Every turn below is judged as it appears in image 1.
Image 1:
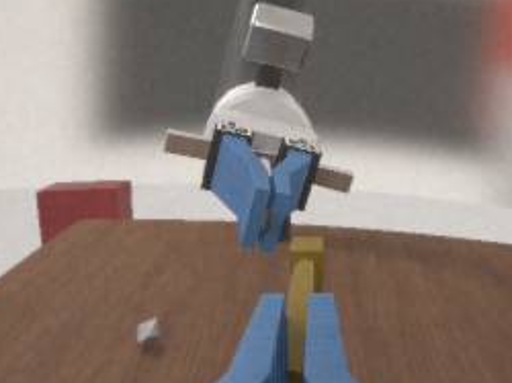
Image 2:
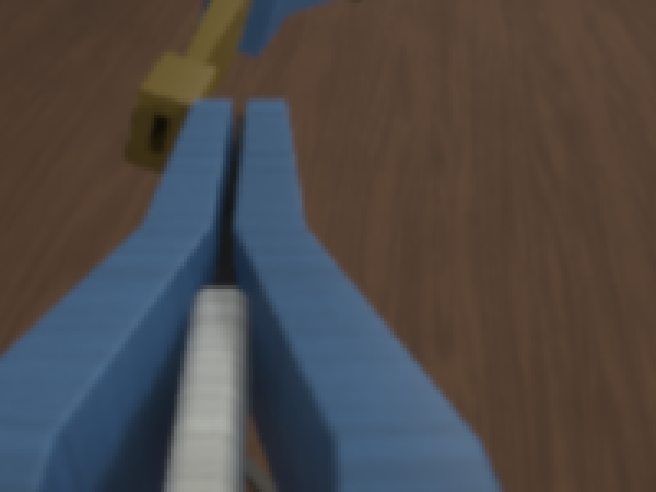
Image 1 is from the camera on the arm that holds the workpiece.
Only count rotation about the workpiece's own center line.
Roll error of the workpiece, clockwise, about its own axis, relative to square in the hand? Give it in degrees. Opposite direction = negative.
+1
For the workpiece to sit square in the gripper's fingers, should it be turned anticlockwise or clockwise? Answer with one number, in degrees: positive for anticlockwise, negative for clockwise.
+1
